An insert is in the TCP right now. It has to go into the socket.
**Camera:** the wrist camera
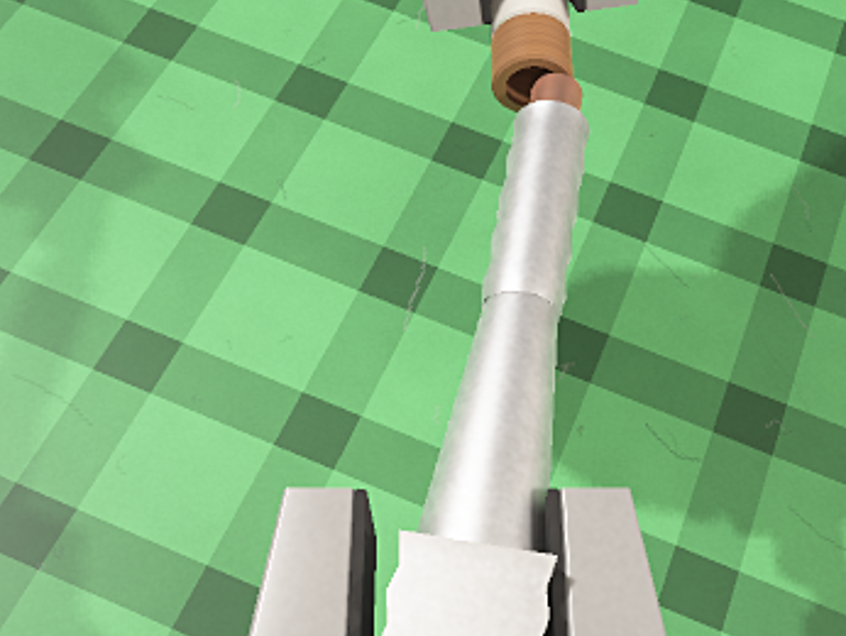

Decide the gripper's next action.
Swing the insert's tail end 10 deg right, pivoting on its tip. Shift the insert 3 mm left. Then push it straight in.

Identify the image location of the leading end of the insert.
[557, 91]

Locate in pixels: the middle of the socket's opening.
[532, 87]

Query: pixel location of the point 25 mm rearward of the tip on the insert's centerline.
[527, 270]

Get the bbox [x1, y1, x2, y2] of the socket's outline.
[505, 66, 560, 107]

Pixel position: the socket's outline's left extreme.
[505, 89]

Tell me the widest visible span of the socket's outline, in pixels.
56

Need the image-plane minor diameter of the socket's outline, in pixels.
41

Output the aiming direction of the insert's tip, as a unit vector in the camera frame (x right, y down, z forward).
[0.17, -0.88, 0.45]

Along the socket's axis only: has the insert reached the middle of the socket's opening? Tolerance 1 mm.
yes

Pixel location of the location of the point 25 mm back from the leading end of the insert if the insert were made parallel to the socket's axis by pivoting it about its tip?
[569, 274]

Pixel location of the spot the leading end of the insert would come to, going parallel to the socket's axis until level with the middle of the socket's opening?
[557, 85]
